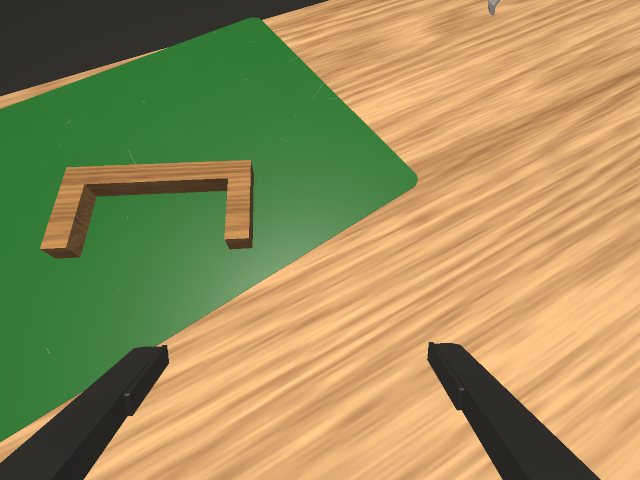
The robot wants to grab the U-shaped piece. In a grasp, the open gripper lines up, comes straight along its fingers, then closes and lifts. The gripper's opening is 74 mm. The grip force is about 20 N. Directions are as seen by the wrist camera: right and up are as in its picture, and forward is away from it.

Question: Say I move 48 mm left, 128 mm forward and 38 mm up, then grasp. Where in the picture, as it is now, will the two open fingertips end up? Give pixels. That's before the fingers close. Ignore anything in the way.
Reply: [182, 231] and [294, 231]

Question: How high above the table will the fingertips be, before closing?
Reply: 9 mm

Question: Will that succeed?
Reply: Yes
